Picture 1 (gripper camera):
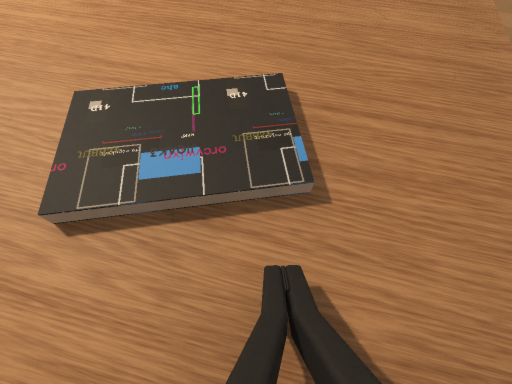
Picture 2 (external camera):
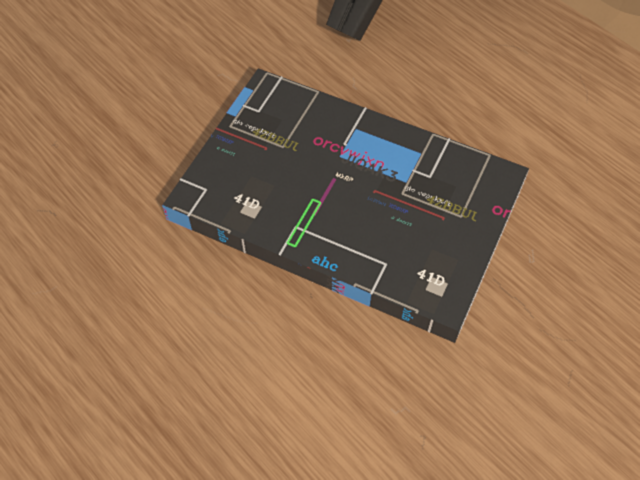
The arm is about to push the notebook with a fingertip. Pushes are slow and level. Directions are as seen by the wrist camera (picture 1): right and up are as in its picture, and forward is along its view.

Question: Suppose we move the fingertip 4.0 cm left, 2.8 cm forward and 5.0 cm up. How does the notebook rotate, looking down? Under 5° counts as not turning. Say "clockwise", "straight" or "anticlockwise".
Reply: straight
